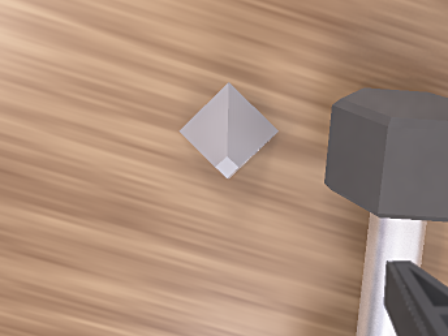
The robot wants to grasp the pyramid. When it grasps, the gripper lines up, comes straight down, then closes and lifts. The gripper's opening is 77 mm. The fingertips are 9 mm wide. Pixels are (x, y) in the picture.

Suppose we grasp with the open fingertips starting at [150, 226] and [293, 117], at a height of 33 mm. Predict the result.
It's held firmly, and lifts cleanly.
